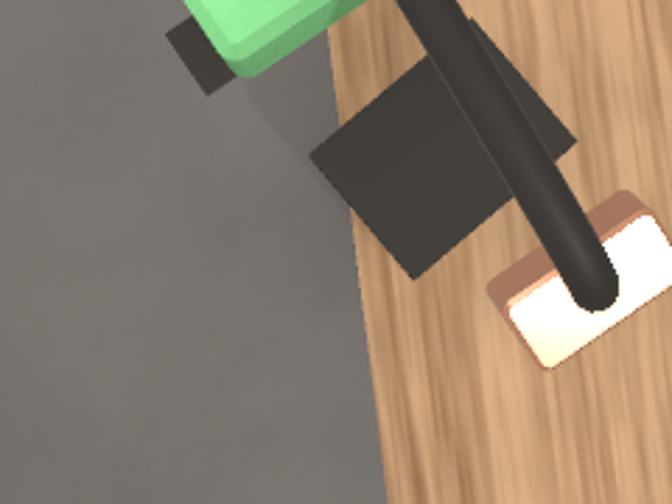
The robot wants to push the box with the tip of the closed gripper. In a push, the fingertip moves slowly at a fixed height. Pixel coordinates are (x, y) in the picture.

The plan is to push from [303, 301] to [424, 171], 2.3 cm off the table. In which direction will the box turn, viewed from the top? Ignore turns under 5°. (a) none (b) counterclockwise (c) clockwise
a
